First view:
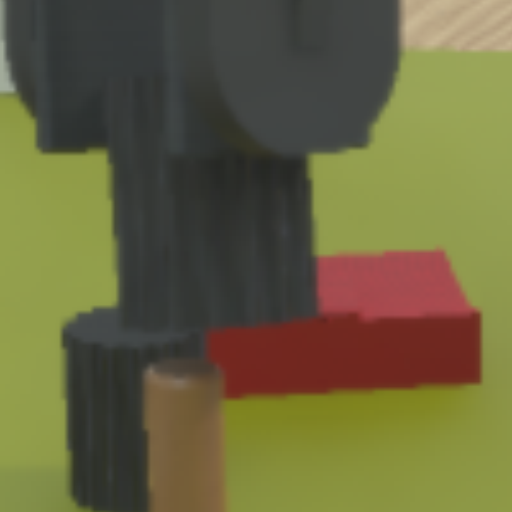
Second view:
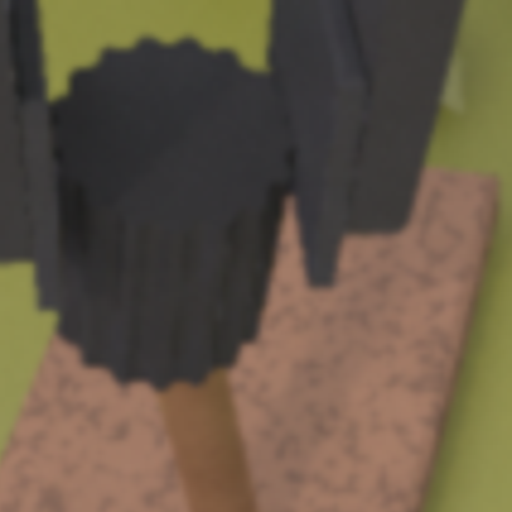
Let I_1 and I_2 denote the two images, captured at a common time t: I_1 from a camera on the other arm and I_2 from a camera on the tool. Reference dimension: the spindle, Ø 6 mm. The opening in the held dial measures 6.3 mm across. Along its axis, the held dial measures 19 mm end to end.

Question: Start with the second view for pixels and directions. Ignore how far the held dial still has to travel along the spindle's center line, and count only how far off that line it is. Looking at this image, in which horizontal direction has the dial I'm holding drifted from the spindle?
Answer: To the left.
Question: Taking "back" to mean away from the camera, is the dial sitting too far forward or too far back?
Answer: too far forward
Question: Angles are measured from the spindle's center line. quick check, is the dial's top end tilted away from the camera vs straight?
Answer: no
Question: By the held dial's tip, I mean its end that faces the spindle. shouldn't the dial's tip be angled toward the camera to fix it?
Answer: yes
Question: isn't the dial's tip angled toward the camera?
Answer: no
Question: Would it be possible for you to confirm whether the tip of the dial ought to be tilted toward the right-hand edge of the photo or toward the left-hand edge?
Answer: It ought to be tilted toward the right-hand edge.
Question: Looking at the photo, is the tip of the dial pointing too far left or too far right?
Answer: It's pointing too far left.
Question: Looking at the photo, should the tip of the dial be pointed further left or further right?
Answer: It should be pointed further right.
